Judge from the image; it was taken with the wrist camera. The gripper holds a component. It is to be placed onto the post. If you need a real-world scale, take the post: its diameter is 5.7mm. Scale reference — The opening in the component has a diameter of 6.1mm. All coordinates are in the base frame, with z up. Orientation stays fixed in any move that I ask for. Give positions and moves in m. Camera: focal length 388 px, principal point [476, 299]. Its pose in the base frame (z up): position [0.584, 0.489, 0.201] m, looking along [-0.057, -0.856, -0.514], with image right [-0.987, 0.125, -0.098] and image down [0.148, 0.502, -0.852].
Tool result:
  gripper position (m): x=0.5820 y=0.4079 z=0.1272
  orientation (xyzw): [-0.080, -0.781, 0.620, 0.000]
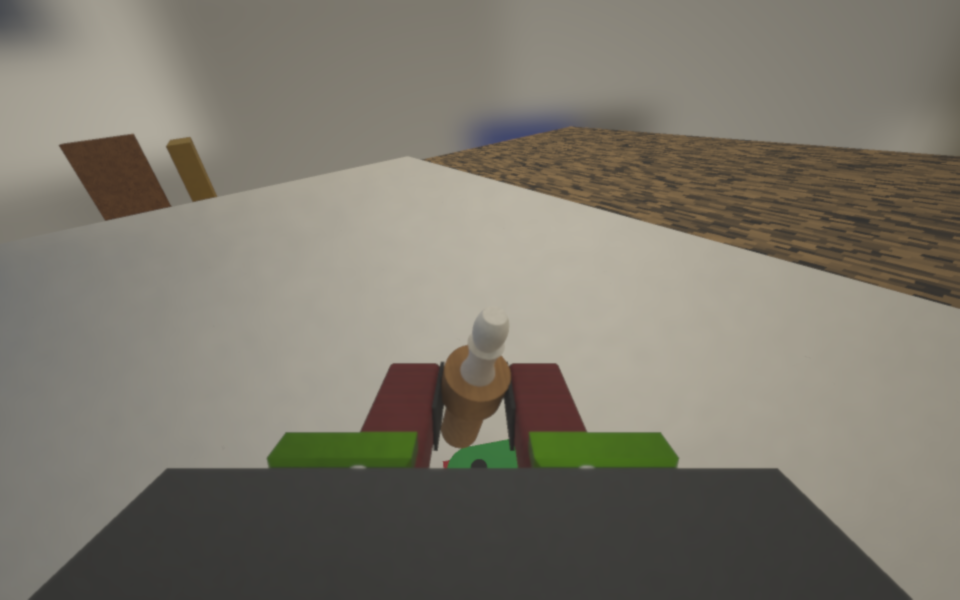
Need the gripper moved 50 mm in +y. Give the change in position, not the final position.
x=0.0000 y=0.0500 z=0.0000

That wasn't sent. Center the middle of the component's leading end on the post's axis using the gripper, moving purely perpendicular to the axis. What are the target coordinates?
x=0.5778 y=0.4113 z=0.1264
